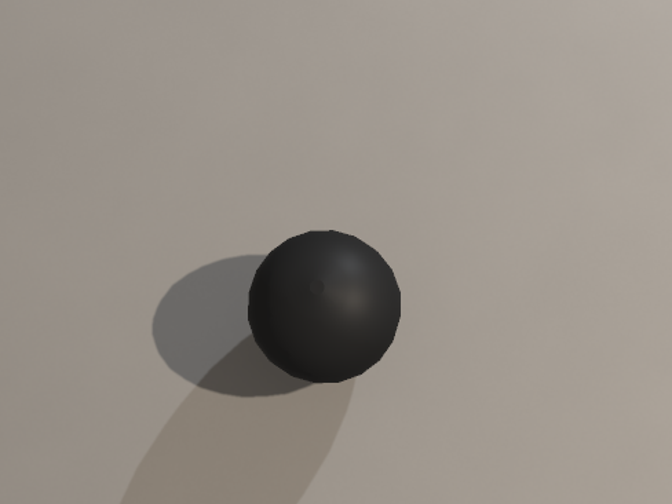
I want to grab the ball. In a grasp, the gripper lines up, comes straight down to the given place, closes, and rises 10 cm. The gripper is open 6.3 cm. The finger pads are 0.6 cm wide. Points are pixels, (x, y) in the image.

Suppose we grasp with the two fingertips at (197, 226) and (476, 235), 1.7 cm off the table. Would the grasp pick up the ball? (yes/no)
no
